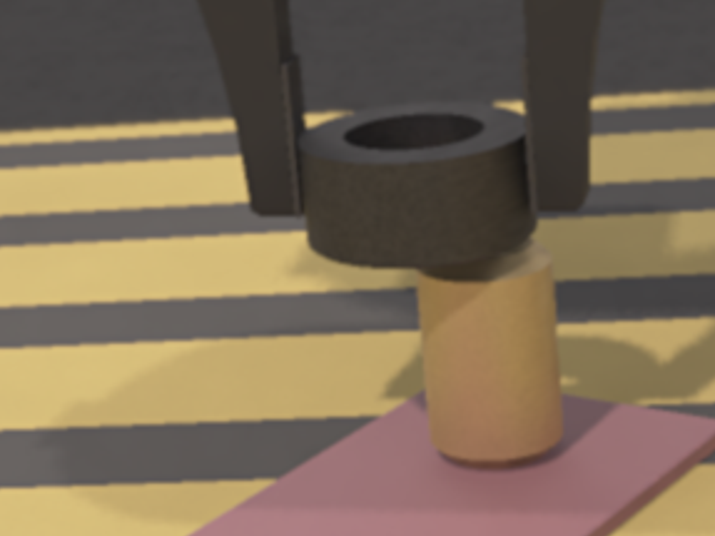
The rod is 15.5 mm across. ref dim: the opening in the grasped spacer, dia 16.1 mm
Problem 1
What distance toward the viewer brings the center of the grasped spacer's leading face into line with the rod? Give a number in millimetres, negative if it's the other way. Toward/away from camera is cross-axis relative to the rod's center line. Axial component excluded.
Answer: +1.4
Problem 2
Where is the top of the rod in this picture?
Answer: (482,244)
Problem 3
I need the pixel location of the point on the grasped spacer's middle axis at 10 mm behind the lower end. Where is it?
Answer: (415,148)
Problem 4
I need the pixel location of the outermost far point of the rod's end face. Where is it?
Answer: (480,229)
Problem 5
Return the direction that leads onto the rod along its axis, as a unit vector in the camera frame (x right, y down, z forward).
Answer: [0.09, 0.97, 0.24]
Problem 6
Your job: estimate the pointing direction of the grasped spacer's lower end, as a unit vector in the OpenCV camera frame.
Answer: [0.09, 0.97, 0.24]
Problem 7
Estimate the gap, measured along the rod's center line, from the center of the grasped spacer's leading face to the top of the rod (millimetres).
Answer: 1.4 mm
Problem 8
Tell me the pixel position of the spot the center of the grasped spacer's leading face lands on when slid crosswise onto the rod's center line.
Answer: (481,232)
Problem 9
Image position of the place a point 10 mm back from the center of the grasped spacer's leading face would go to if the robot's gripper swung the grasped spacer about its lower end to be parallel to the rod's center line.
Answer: (415,148)
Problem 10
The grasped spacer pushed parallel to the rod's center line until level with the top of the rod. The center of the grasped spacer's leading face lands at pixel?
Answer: (423,245)
